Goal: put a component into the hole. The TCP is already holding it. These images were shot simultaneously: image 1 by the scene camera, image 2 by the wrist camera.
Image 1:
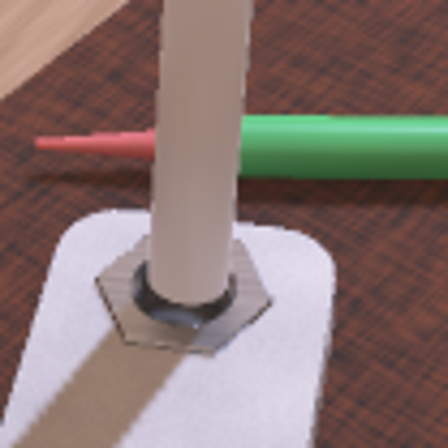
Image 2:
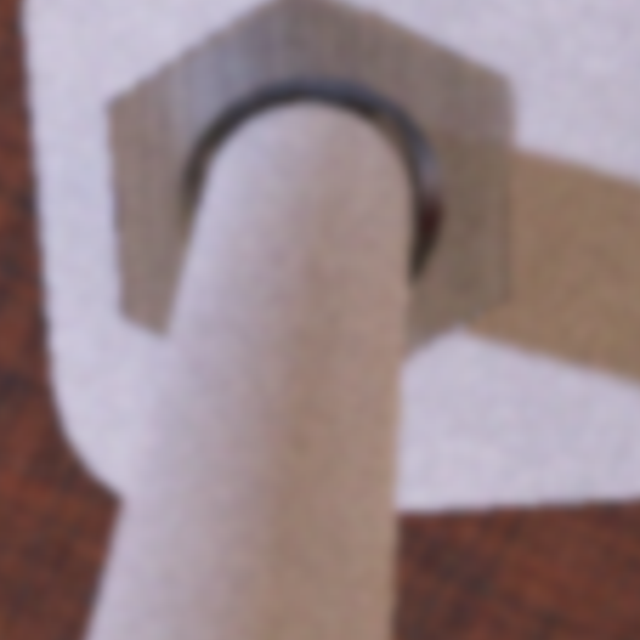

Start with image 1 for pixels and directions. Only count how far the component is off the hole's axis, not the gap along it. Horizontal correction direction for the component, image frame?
left

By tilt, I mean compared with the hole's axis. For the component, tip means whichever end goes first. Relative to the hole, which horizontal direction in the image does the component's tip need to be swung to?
Right

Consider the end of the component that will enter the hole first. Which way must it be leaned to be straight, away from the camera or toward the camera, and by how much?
Away from the camera, 5°
